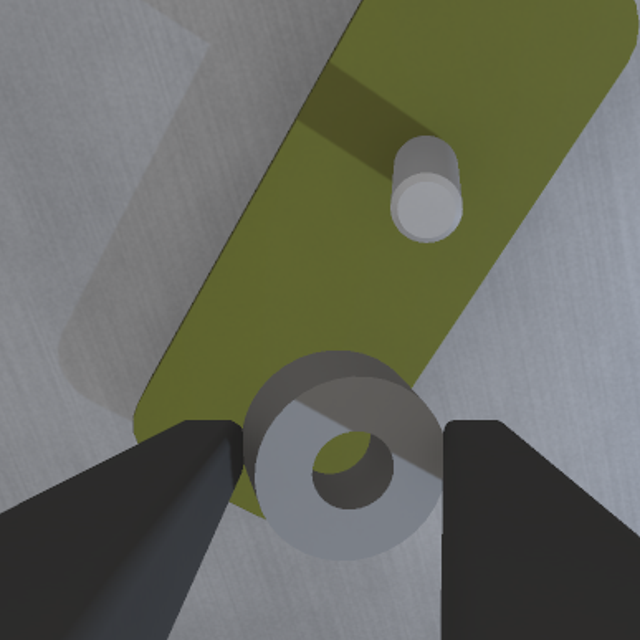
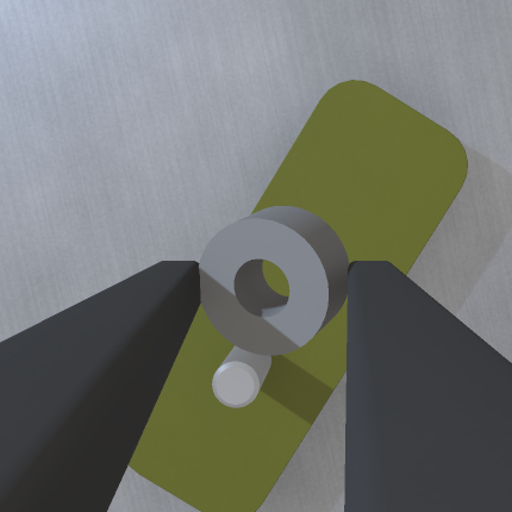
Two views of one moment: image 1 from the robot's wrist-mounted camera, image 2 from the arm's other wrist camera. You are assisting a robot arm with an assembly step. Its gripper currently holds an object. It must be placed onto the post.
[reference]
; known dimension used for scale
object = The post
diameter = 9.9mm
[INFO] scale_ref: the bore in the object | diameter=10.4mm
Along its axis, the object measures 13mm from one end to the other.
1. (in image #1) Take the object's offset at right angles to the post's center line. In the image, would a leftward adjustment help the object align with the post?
No
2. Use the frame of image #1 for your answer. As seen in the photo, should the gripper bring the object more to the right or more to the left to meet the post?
It should bring it more to the right.
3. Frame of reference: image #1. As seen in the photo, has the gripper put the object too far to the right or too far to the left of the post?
It has put it too far to the left.
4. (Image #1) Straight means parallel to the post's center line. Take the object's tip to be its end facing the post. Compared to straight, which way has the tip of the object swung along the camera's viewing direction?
Away from the camera
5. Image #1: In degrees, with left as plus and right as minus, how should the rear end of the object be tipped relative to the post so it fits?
+15.1°
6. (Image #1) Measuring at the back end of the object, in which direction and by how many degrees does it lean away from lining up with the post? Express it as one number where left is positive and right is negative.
-15.1°
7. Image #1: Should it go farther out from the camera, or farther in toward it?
Farther in toward the camera, 27.6 mm.
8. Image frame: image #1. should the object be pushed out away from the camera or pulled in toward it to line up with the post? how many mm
pulled in toward the camera, 27.6 mm
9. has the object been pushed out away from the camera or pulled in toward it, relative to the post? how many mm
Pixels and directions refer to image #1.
pushed out away from the camera, 27.6 mm
